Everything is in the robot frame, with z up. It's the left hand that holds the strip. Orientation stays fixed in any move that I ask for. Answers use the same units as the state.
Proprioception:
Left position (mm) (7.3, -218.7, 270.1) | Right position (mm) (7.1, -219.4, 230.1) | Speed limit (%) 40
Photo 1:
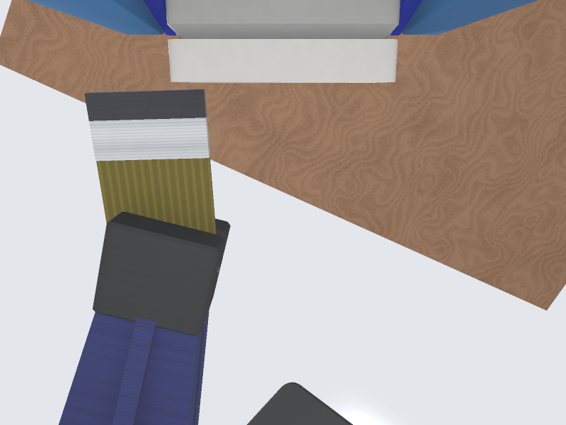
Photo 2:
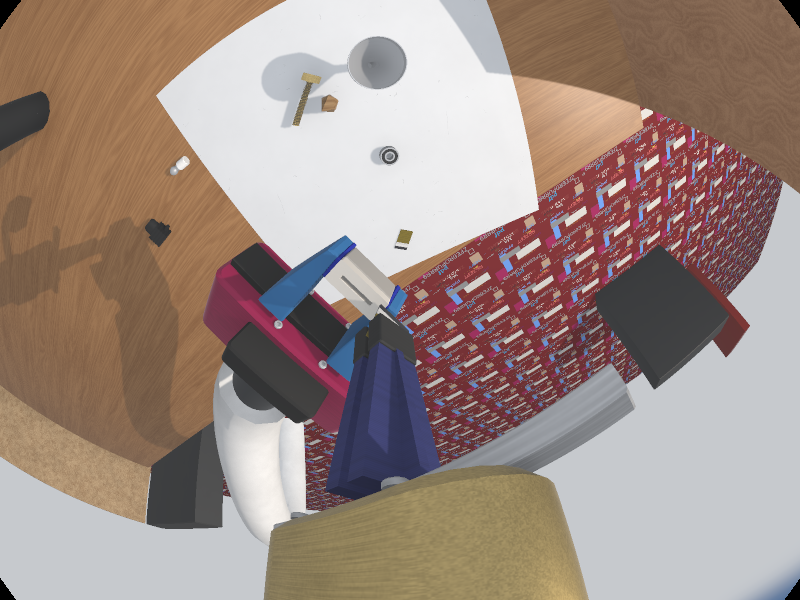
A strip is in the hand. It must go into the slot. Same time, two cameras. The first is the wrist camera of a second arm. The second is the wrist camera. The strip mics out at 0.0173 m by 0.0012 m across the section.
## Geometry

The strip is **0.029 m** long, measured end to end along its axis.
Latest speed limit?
40%
